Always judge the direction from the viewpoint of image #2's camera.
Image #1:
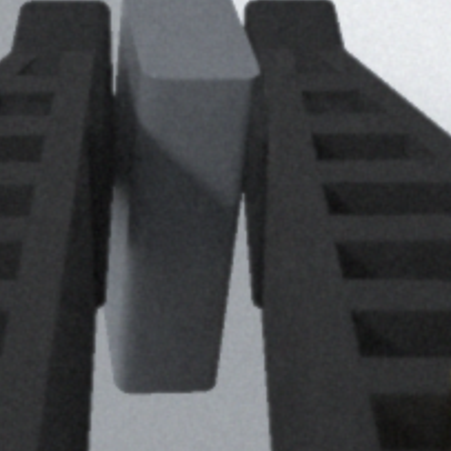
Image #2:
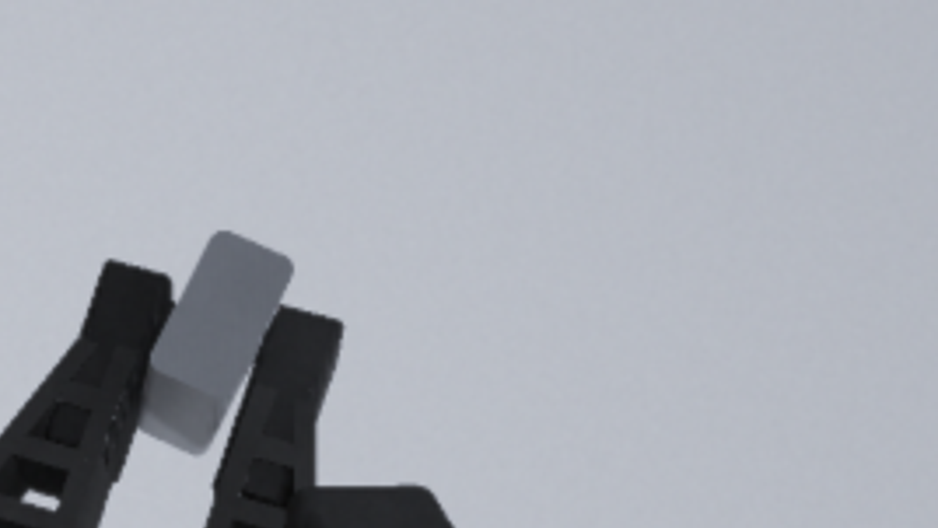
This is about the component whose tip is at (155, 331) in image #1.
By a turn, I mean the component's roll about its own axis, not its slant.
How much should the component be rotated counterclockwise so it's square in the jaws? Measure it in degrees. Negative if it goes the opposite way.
+8.0

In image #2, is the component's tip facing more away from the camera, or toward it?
Toward

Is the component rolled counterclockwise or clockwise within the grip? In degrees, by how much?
8.0° clockwise

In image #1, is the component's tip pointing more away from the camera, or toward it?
Away
